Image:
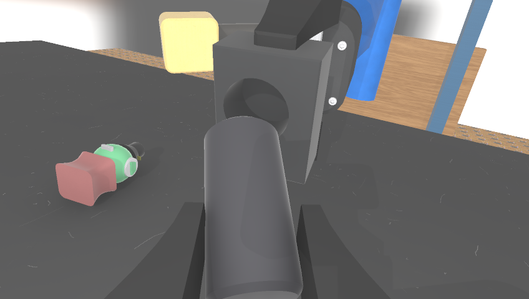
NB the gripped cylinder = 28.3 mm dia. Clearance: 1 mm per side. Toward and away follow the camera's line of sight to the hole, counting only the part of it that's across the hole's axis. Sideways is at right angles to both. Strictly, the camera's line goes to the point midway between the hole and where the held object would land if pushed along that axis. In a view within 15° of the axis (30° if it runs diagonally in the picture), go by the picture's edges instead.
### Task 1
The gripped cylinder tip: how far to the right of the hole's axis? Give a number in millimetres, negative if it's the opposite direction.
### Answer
2.2
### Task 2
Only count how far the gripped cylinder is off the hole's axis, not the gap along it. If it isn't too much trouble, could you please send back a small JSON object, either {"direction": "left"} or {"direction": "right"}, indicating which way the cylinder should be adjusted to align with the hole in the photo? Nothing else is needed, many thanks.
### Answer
{"direction": "left"}
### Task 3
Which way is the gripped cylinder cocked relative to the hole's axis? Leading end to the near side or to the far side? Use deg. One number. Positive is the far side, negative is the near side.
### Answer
-5
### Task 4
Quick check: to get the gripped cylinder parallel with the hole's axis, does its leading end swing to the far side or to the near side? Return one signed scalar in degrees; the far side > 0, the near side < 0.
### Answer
5
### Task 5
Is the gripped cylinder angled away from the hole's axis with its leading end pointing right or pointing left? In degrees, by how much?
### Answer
left, 33°
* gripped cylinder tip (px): (241,137)
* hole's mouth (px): (255,111)
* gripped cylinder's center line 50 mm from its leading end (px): (252,268)
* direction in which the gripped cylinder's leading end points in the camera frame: [-0.11, -0.82, 0.57]
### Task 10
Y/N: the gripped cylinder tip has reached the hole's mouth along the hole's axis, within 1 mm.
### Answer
no
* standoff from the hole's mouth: 20.5 mm
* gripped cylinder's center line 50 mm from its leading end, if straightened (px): (169,226)
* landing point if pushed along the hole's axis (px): (259,114)
